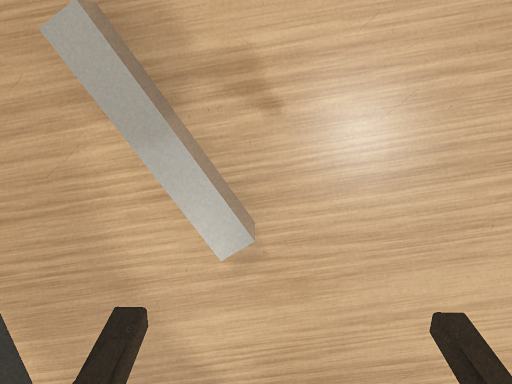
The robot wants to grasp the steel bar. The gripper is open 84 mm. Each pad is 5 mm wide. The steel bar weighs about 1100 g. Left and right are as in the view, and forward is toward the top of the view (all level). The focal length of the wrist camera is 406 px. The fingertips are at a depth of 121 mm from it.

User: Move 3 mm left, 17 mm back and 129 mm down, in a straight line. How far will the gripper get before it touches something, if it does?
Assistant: All the way

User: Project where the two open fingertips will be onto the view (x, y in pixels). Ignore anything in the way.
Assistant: (199, 205) and (337, 207)

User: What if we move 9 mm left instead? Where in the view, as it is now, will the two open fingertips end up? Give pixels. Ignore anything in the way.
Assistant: (118, 317) and (400, 322)

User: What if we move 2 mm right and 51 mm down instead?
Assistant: (185, 238) and (387, 242)

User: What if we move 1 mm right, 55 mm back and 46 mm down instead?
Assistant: (188, 353) and (374, 356)
